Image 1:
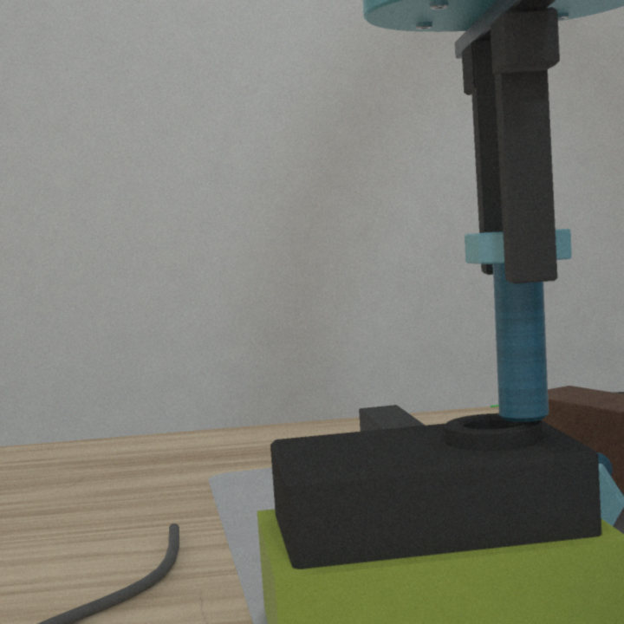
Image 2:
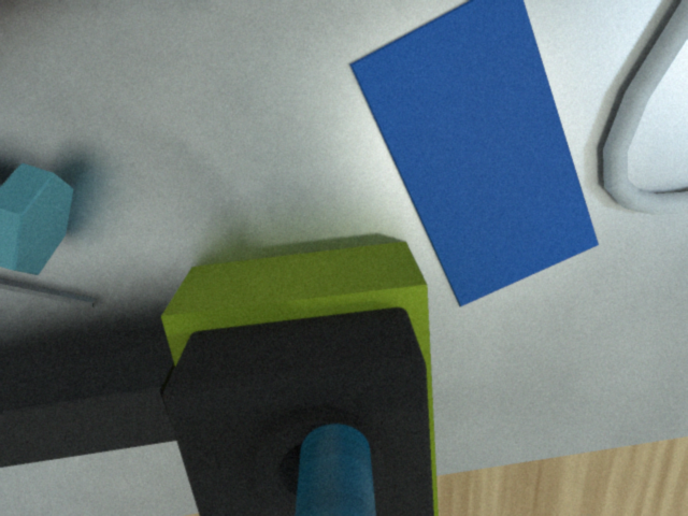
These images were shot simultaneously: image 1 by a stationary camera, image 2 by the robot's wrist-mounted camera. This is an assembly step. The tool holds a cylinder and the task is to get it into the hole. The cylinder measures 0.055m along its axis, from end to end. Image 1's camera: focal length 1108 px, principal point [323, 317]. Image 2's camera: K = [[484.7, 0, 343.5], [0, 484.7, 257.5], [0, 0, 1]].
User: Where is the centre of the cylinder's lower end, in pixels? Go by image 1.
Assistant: [523, 418]
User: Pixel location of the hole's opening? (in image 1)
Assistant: [492, 422]
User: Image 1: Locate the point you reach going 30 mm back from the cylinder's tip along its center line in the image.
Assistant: [519, 317]
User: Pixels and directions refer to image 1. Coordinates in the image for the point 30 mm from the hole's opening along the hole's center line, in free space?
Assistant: [487, 323]
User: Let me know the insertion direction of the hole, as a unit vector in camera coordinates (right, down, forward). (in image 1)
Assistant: [0.07, 0.99, 0.10]
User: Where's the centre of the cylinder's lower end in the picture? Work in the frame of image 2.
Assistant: [335, 447]
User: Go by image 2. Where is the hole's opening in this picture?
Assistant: [319, 474]
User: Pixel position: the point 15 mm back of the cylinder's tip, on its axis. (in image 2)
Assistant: [335, 505]
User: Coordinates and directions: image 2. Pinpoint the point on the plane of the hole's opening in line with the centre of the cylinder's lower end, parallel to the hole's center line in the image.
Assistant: [335, 443]
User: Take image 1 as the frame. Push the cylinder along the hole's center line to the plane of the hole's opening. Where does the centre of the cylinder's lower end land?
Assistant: [524, 422]
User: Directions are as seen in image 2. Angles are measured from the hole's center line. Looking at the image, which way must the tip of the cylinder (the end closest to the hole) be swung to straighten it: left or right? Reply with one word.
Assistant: left
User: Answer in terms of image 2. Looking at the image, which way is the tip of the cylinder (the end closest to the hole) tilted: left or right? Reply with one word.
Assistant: right
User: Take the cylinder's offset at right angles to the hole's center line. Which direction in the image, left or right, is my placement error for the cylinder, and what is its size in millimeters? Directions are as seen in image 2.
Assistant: Right, 3.5 mm
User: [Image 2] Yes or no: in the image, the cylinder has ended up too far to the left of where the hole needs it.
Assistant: No
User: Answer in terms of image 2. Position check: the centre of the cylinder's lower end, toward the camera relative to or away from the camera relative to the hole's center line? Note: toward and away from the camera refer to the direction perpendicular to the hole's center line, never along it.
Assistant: Toward
